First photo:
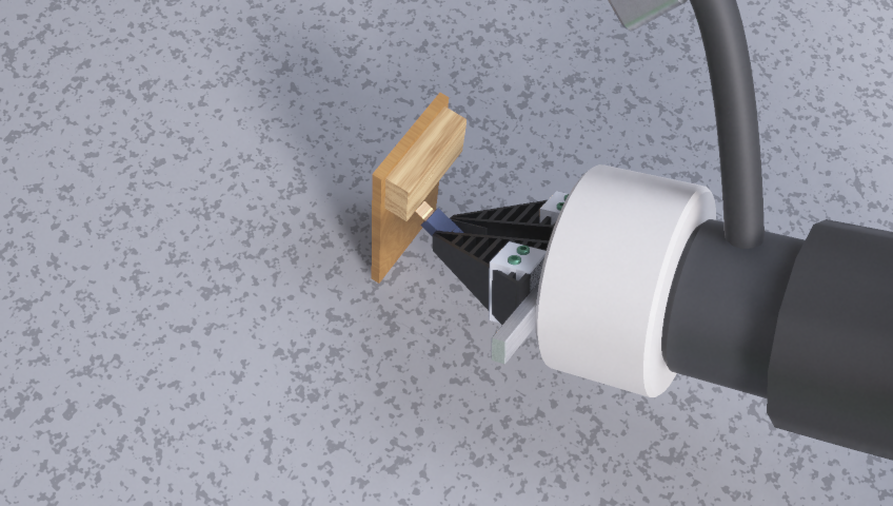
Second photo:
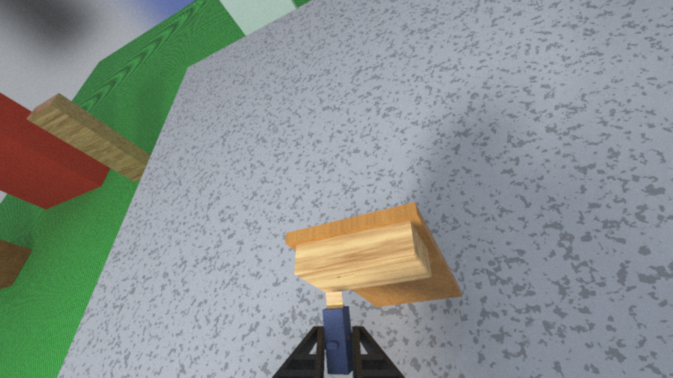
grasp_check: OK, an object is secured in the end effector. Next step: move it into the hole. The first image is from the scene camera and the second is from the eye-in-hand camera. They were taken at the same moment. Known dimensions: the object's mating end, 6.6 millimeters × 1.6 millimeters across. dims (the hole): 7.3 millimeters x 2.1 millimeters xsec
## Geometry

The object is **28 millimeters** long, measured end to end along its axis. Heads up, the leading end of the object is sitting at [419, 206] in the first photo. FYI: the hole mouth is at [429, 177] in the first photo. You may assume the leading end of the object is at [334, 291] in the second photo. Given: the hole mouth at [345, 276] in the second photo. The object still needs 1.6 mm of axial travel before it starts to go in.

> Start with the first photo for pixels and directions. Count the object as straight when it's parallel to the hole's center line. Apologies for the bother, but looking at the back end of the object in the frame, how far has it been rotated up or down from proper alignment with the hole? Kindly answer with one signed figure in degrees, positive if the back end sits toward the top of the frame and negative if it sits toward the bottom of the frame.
-13°

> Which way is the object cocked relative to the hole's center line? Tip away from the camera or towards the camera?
towards

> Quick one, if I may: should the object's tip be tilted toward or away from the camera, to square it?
Away

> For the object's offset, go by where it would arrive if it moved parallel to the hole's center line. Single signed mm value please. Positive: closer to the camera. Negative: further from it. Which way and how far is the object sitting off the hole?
-4.5

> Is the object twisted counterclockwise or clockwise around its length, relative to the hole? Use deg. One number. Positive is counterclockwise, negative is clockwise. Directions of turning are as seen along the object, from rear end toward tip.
-3

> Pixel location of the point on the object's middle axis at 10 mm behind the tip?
[436, 223]

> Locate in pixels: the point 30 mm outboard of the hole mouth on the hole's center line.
[490, 214]

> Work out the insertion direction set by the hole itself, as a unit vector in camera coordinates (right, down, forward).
[-0.83, -0.52, 0.20]

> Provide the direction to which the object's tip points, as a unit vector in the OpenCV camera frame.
[-0.71, -0.70, -0.12]

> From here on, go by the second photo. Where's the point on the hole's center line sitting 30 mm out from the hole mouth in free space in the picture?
[346, 372]

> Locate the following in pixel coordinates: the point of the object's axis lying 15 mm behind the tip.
[338, 333]

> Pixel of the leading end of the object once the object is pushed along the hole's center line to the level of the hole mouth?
[334, 287]

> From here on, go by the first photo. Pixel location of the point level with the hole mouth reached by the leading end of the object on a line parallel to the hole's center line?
[416, 204]
